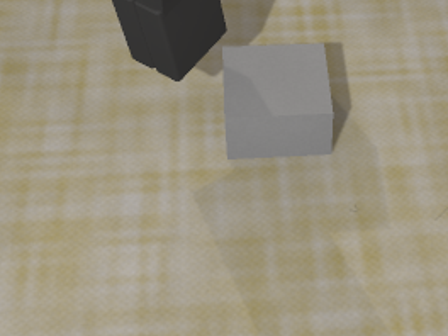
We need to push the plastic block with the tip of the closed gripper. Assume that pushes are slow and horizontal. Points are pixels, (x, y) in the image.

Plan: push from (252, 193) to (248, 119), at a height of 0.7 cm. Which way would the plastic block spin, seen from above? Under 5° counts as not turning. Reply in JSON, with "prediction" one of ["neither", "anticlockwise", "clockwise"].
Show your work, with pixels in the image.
In the image, it goes mostly up.
The center of mass is at (276, 100).
The push's line passes left of the center of mass.
Pushing up, left of the center of mass, turns it clockwise.
Answer: {"prediction": "clockwise"}
